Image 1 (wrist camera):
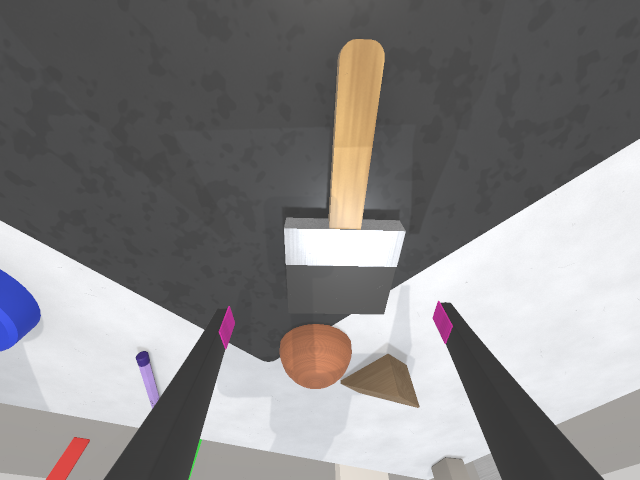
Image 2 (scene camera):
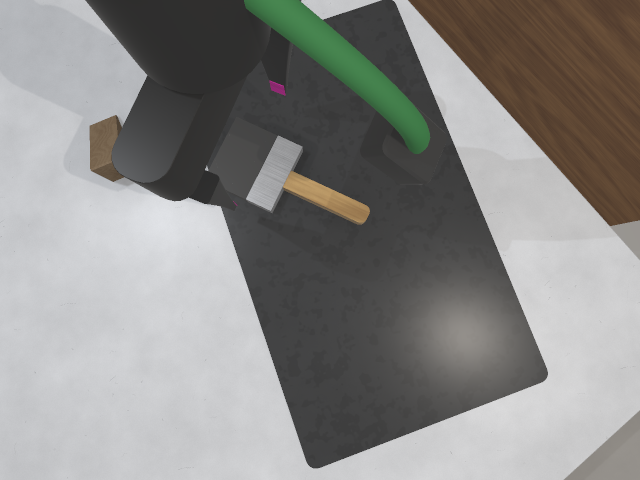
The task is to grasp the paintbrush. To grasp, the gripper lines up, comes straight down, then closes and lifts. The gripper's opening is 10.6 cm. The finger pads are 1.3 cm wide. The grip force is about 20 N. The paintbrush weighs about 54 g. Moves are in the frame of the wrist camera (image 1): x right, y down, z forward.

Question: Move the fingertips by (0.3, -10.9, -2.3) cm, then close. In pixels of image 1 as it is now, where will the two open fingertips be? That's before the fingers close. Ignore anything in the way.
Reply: (222, 78) and (467, 71)

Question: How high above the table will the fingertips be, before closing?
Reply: 0.5 cm

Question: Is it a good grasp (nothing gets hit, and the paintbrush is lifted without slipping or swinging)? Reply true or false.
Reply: true

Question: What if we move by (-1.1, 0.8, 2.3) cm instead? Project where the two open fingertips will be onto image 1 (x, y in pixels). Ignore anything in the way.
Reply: (227, 317) and (399, 312)

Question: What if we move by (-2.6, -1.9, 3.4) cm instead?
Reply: (210, 270) and (372, 266)
